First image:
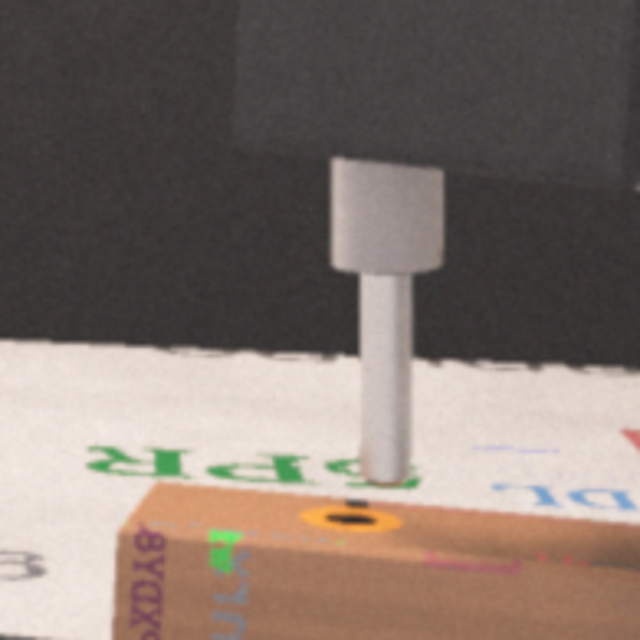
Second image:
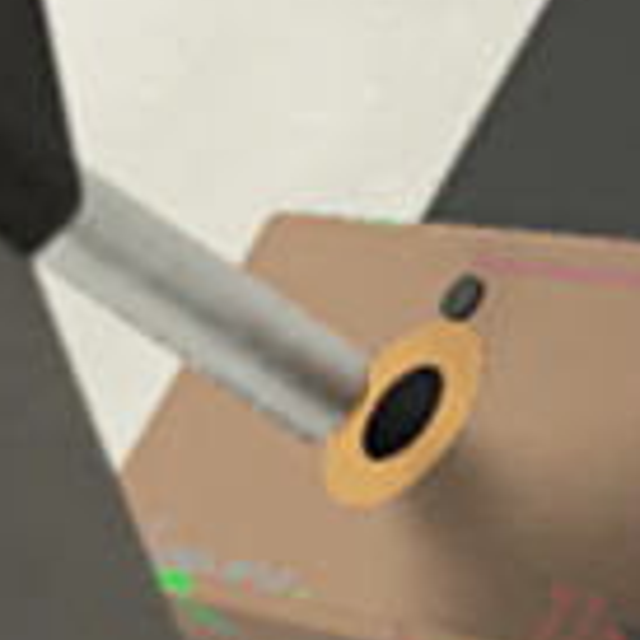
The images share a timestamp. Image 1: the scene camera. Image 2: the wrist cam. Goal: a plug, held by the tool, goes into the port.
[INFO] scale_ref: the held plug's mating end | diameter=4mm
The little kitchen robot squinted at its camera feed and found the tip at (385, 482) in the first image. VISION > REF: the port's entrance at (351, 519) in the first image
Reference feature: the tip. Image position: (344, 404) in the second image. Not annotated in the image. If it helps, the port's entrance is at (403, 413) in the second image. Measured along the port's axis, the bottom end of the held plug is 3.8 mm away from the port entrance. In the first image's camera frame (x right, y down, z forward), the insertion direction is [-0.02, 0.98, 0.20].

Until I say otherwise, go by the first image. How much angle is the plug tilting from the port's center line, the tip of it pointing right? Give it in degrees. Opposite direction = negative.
3
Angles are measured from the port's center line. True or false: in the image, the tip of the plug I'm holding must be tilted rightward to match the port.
False
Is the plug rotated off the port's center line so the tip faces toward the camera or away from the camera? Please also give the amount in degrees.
Away, 4°
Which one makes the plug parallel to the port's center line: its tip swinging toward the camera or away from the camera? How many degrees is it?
Toward, 4°
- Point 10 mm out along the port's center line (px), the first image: (359, 400)
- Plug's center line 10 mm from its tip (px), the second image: (133, 262)
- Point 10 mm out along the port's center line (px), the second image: (214, 260)
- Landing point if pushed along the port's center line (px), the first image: (382, 528)
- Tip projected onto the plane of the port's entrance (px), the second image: (417, 462)
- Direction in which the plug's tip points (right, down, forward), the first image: [0.05, 0.97, 0.24]
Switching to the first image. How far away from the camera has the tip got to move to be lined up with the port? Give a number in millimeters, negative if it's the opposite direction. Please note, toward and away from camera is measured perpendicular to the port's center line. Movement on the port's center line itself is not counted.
2
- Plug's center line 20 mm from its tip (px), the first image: (387, 238)
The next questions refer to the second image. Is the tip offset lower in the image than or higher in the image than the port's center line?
Lower
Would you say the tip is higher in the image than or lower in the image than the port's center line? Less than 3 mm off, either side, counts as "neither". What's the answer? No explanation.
neither
